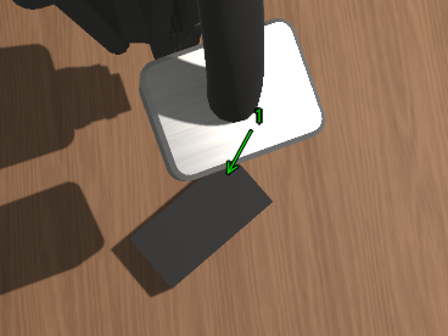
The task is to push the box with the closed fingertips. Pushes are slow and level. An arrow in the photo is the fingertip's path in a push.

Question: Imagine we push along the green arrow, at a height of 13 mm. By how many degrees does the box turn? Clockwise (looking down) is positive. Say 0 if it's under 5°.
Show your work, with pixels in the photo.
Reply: The push goes from (251, 130) to (228, 172).
In the photo, it goes mostly down.
The center of mass is at (200, 222).
The push's line passes through the center of mass.
Pushing down, through the center of mass, slides it with almost no turn.
Answer: 0
